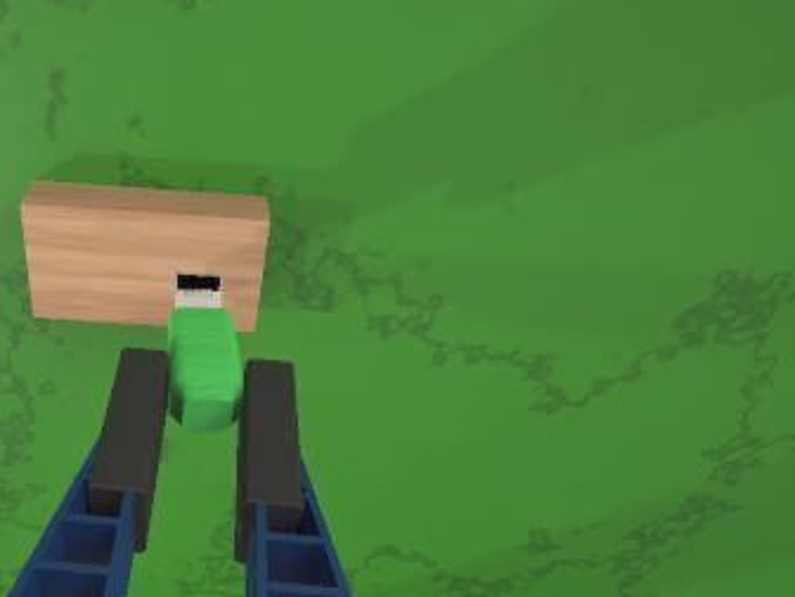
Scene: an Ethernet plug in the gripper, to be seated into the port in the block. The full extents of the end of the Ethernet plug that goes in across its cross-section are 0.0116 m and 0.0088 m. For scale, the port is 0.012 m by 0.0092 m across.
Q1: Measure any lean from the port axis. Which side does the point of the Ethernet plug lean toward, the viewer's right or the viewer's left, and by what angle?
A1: The viewer's left, 4°
